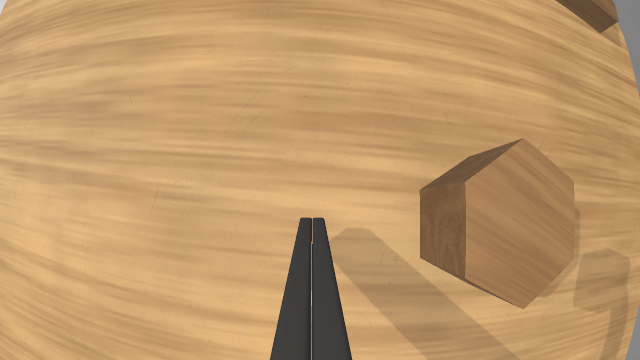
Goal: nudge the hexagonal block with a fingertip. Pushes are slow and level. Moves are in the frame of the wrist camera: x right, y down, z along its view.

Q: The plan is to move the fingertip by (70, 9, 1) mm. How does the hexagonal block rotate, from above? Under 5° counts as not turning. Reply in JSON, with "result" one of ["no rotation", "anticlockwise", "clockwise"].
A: {"result": "anticlockwise"}

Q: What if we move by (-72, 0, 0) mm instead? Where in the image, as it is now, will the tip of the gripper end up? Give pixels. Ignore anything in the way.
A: (141, 224)

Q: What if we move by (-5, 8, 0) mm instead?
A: (298, 249)

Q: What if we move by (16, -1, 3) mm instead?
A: (354, 225)

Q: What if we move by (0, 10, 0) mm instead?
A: (312, 255)
